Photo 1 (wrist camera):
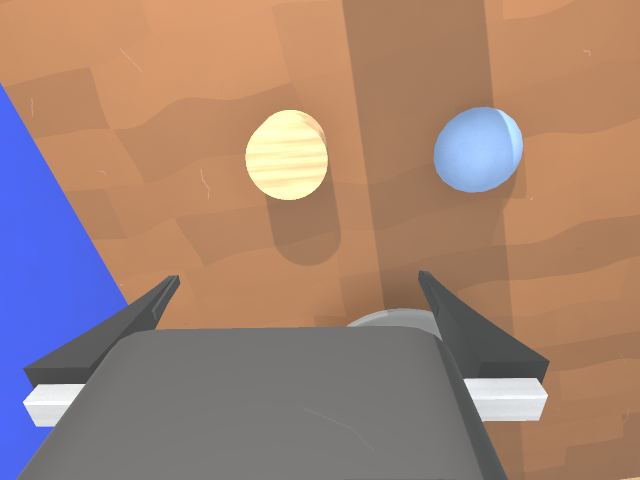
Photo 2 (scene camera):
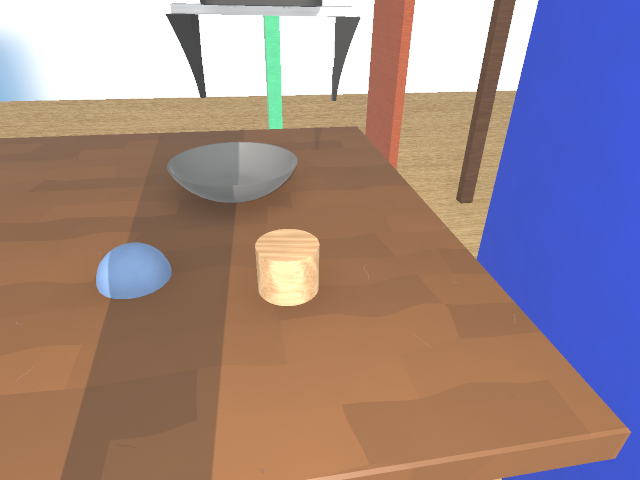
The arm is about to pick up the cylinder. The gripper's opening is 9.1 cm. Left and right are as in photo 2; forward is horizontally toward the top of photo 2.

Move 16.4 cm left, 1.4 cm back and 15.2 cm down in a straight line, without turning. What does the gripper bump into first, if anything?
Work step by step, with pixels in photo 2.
Path of the gripper's tip: [268, 99] to [85, 279]
Height above the table: 15.4 cm to 0.2 cm
After 20.0 cm, a finger hits the dome at [156, 263].
Answer: The dome
